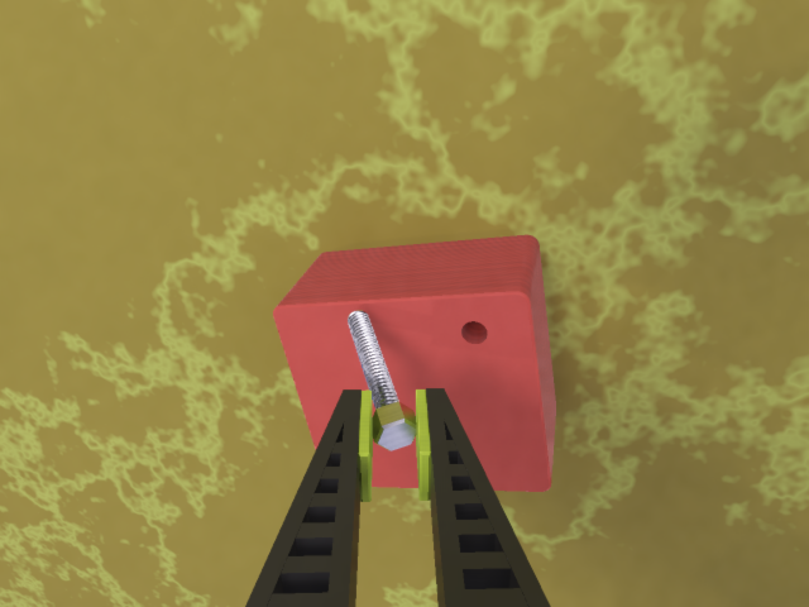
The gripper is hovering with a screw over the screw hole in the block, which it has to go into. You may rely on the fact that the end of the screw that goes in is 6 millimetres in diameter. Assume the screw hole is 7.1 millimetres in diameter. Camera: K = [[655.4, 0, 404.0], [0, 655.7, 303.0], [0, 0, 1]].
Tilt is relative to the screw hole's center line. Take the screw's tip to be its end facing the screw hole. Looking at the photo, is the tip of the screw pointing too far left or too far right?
It's pointing too far left.
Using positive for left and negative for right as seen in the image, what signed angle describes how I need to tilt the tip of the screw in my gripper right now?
-30.7°
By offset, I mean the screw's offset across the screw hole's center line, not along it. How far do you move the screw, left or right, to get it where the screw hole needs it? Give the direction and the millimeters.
30 mm right
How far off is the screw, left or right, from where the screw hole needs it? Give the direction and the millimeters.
30 mm left
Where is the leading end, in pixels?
(357, 318)
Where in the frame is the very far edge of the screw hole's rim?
(469, 342)
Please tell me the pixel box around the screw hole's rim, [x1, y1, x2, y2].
[461, 321, 487, 344]
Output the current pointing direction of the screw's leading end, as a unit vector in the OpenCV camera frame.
[-0.27, -0.61, 0.75]
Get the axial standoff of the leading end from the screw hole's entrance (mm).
3
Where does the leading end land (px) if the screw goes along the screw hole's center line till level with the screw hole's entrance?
(360, 312)
